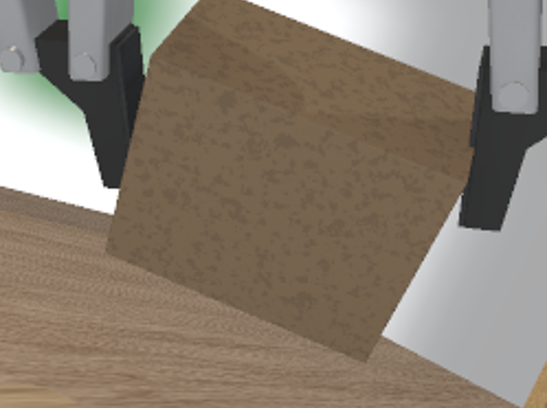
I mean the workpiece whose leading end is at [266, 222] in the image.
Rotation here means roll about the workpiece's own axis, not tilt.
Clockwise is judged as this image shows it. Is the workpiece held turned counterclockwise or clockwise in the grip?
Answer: Clockwise

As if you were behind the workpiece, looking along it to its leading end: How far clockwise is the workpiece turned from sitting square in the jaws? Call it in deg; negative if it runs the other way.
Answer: -19.0
